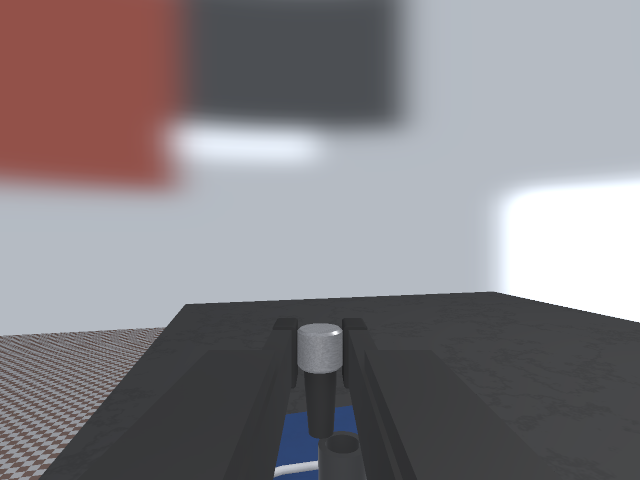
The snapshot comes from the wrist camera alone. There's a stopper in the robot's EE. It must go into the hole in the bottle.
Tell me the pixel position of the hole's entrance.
(342,443)

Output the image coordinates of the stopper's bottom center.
(321,432)

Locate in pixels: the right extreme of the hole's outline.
(359,443)

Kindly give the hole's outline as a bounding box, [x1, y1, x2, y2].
[325, 434, 359, 453]

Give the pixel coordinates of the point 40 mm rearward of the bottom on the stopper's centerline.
(319,331)

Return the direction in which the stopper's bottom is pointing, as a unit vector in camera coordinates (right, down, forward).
[0.01, 1.00, 0.01]

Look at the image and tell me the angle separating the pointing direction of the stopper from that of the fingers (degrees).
89.2°

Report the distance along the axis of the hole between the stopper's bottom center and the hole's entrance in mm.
3.5 mm

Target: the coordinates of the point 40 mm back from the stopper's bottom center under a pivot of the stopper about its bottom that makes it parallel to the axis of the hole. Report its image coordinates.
(320,330)

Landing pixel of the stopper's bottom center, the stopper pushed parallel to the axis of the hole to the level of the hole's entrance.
(321,440)

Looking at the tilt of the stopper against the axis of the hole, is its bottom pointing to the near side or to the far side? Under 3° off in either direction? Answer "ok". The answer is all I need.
ok

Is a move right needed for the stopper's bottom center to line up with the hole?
yes

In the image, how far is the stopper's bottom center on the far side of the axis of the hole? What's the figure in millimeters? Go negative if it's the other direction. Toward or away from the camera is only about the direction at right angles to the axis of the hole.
1.9

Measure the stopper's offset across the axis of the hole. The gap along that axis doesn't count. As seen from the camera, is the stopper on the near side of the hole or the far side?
far
